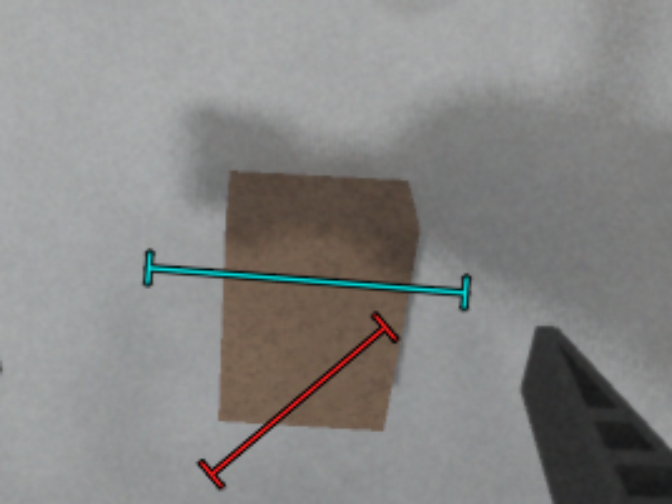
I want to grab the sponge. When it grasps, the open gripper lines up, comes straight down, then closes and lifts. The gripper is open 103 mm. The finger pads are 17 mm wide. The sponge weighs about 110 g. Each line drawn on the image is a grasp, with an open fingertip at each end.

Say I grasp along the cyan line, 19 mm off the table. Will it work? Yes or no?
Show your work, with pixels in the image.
Open fingertips: [148, 268] and [465, 292]
Way in: clear.
The fingers overlap it by 6 mm from their tips.
Width at the pads: 58 mm
Once gripped, the pads press on it head-on.
Weight: about 110 g
Center of mass: [309, 305], 17 mm horizontally from the middle of where it's gripped
The pads can hold that.
Answer: Yes
